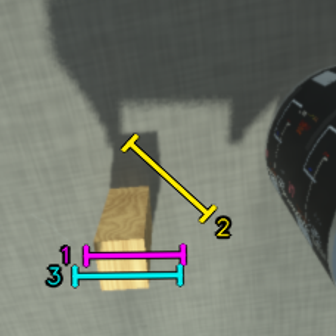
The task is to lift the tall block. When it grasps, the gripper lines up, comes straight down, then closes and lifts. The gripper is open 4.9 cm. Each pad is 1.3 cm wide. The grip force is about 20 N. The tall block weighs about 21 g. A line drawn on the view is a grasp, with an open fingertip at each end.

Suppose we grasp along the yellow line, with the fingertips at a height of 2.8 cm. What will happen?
The fingers miss it, and close on air.
